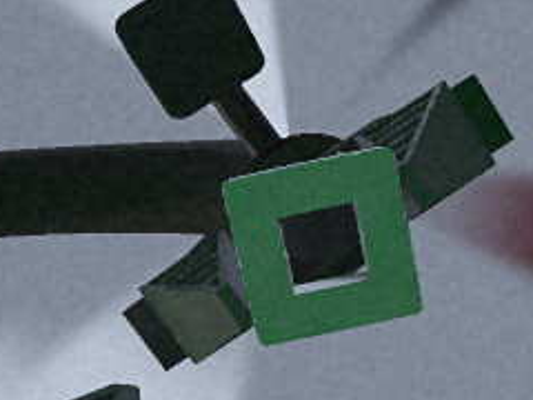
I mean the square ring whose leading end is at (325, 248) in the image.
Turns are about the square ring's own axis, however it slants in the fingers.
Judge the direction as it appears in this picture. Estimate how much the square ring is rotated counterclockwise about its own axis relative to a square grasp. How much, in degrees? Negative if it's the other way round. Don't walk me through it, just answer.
-22.1
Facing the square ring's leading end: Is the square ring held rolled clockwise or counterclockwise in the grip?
clockwise
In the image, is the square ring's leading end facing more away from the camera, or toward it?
toward
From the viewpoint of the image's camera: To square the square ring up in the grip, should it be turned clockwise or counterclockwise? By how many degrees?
counterclockwise, 22.1°
